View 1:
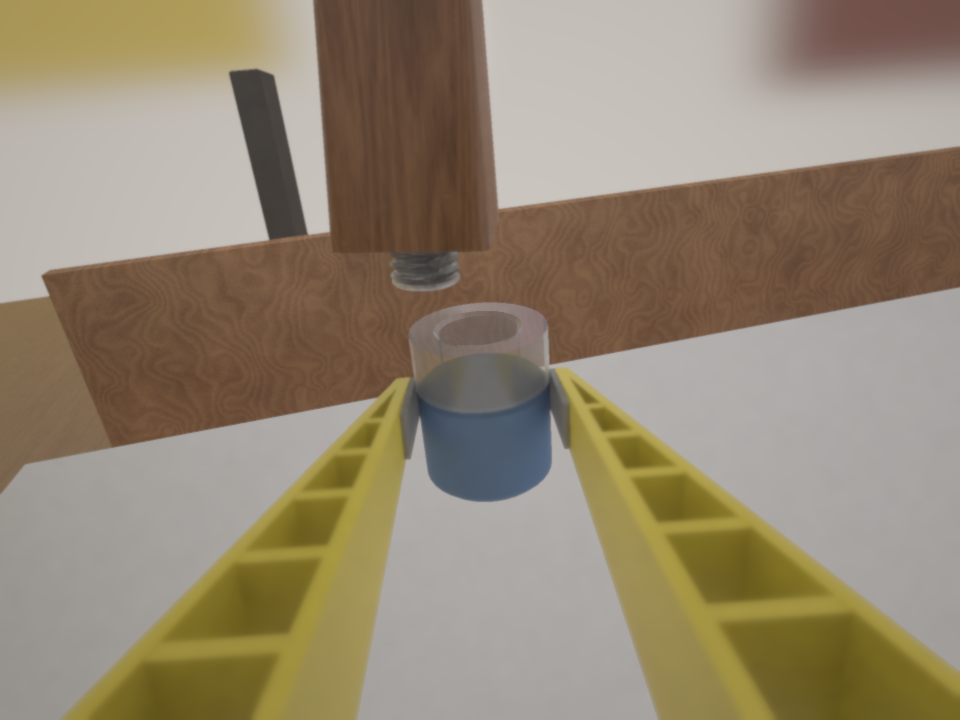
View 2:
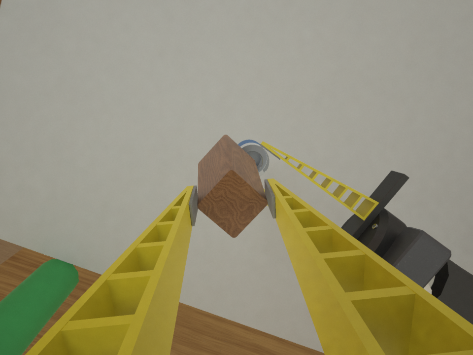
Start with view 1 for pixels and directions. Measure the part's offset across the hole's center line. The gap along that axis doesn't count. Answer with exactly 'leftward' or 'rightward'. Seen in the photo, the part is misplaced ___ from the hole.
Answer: leftward

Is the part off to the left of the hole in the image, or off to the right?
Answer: It's off to the left.

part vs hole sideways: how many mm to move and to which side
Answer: 10 mm, right

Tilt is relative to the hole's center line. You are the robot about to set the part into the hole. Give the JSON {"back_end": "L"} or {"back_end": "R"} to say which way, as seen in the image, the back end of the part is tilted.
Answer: {"back_end": "R"}

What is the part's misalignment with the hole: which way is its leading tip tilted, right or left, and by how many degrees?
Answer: Left, 3 degrees

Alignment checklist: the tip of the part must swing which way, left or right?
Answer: right

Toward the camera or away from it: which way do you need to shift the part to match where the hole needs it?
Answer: Toward

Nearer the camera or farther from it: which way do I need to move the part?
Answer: Nearer the camera.

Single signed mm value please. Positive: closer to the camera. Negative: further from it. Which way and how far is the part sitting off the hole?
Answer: -19
